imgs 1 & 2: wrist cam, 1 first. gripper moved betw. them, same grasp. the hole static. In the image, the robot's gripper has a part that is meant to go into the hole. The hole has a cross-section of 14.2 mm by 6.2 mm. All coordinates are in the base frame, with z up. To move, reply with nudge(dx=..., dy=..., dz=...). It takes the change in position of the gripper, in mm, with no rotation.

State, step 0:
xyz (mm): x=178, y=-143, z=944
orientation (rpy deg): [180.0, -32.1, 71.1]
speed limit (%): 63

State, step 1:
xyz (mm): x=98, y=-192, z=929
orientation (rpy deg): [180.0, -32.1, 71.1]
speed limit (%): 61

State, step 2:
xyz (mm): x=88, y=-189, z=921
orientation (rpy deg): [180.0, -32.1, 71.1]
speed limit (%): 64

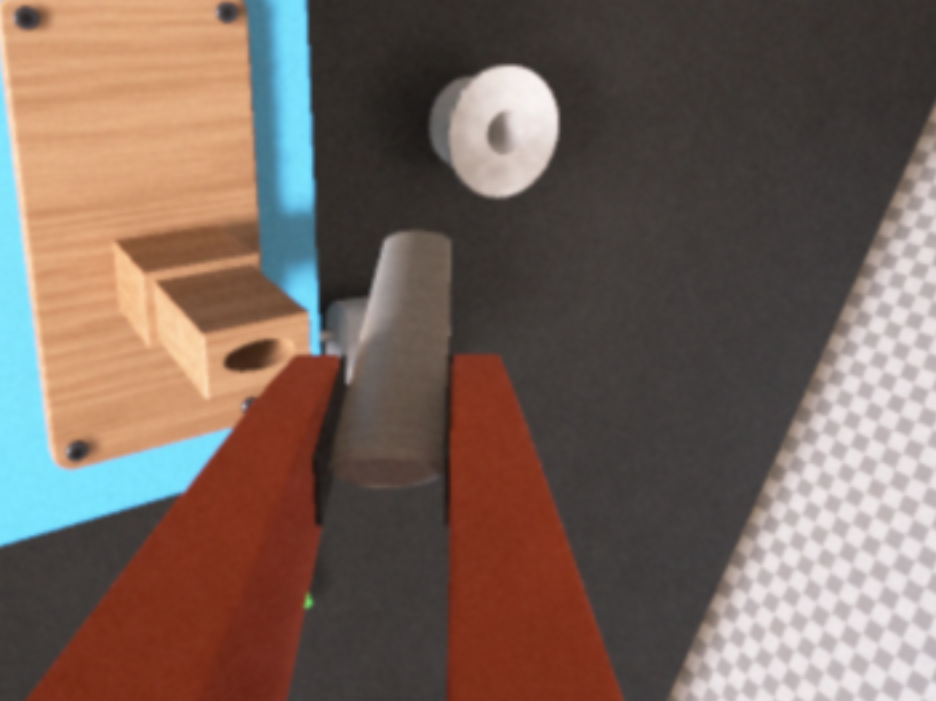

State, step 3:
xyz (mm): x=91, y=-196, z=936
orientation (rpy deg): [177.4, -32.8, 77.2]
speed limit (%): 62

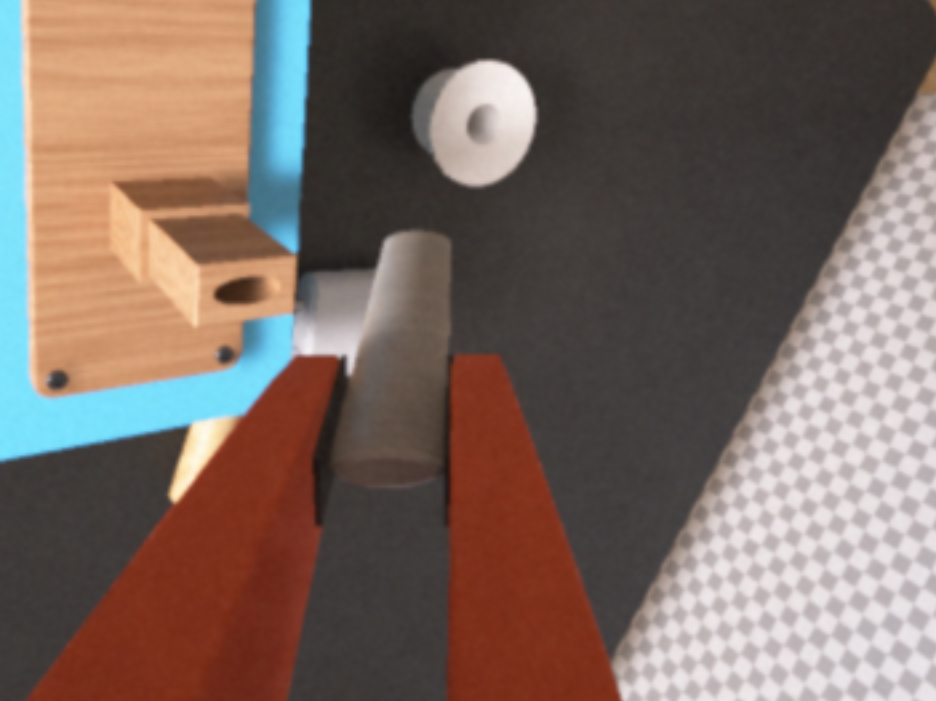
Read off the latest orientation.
[177.4, -32.8, 77.2]

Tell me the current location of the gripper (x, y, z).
x=91, y=-196, z=936

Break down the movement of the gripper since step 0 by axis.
x=-87, y=-53, z=-8
